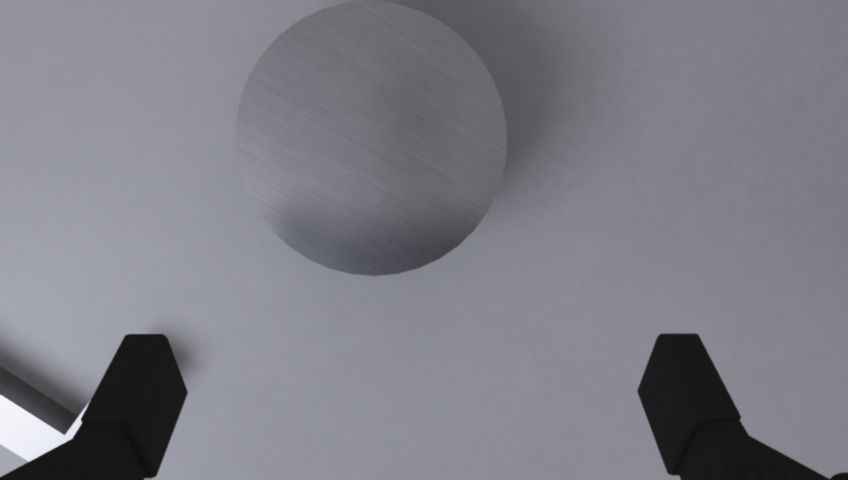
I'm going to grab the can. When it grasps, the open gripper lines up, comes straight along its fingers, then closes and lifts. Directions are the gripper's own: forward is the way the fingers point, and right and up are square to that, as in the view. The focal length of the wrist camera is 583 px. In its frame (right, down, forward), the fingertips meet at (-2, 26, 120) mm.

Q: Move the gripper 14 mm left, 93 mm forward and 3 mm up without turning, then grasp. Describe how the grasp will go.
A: It's held firmly, and lifts cleanly.
